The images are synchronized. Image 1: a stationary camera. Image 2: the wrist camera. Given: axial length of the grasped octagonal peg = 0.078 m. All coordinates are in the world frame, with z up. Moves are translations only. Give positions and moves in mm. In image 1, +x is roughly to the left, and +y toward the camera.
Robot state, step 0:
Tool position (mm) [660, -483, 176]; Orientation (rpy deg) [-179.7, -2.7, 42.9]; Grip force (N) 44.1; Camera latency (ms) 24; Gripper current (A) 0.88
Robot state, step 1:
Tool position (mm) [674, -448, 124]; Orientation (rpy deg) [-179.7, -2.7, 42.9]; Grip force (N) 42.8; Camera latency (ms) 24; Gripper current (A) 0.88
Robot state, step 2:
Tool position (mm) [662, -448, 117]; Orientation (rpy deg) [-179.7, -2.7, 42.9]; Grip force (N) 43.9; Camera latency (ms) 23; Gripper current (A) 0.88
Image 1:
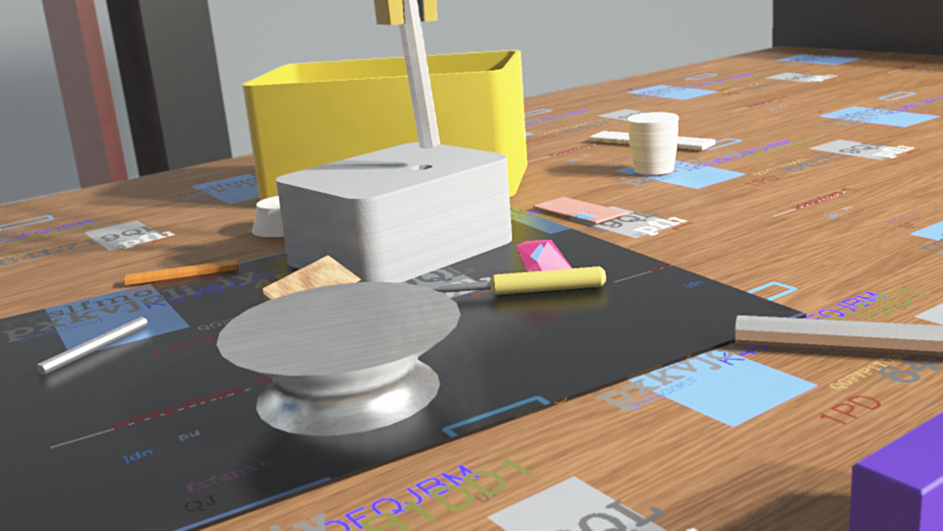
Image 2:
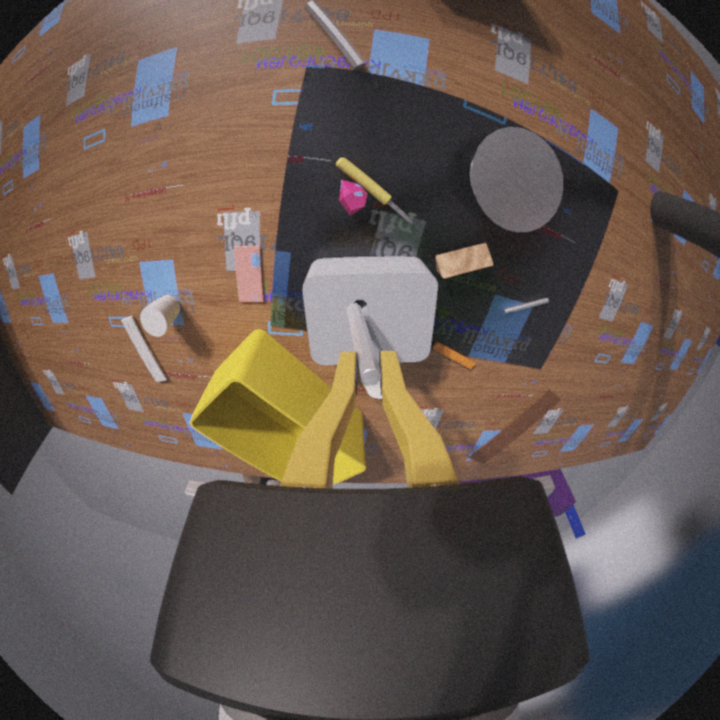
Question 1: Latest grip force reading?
43.9 N
